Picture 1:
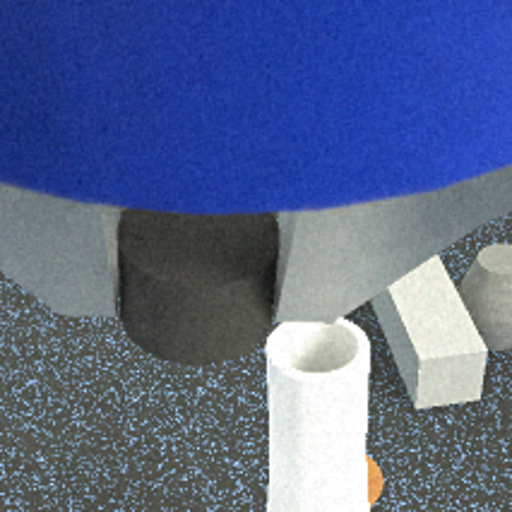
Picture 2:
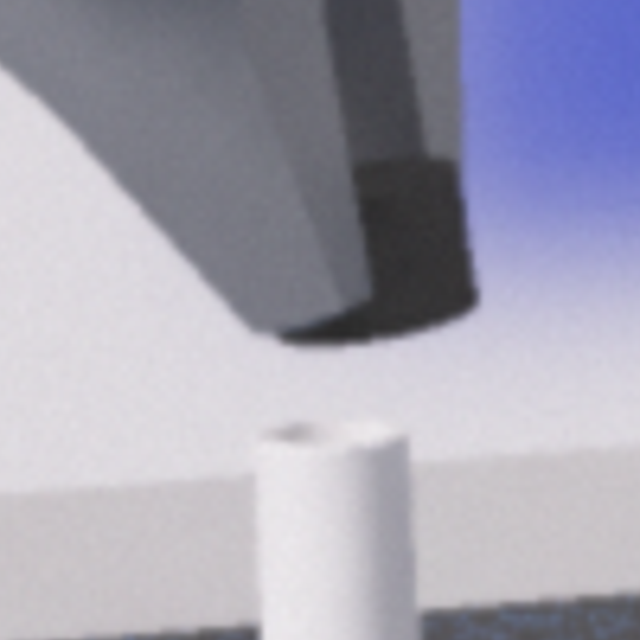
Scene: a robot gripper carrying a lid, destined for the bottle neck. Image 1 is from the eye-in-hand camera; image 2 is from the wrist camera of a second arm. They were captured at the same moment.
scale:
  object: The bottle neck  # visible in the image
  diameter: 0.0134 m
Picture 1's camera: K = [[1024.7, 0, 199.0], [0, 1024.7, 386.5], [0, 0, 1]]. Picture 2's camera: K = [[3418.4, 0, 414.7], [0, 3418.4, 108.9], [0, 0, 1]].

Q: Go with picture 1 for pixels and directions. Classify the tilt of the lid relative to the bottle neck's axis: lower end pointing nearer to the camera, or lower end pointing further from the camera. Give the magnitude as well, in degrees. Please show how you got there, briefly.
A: If it were straight, the lid would be seen about 52° from end-on
It's seen about 47° from end-on
Its top leans 52 - 47 = 5° nearer to the camera, so its lower end points further from the camera
Final answer: further, 5 degrees
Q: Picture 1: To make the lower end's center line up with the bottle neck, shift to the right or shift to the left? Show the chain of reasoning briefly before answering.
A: Lower end at x=196, y=312, bottle neck at x=317, y=345
Gap along the axis ≈ 7.4 mm
Pushed straight on, it lands at x=200, y=356
Its miss has a component of 117.0 px to the left
Scale that way ≈ 7.67 px/mm
Offset = 117.0 / 7.67 = 15.3 mm
Final answer: right
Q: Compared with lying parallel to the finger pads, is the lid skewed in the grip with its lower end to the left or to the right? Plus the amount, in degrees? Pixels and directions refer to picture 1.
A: 0 degrees
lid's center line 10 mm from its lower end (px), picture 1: x=198, y=251
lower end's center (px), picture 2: x=376, y=320
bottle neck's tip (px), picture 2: x=330, y=432
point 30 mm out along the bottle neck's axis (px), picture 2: x=313, y=85
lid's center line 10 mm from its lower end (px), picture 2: x=358, y=212
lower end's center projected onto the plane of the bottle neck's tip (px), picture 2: x=380, y=401
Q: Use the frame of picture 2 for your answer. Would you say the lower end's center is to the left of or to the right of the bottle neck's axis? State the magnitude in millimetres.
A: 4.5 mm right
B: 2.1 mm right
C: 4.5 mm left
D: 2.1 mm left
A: A
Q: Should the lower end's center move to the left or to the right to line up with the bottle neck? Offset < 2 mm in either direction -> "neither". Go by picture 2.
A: left
